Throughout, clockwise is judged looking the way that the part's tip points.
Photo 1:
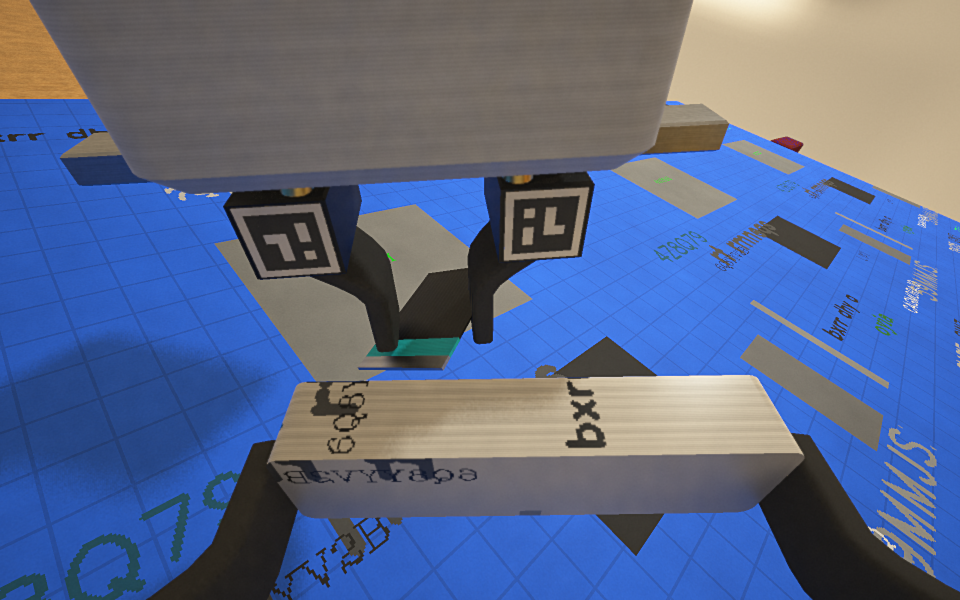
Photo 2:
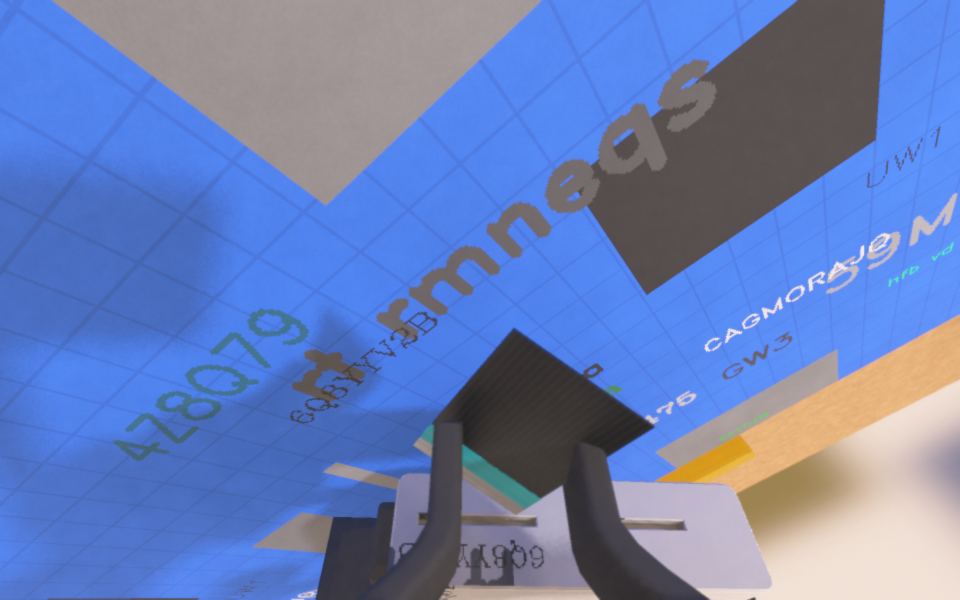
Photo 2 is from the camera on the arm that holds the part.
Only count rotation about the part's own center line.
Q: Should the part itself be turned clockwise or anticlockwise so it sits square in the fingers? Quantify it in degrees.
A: anticlockwise, 23°
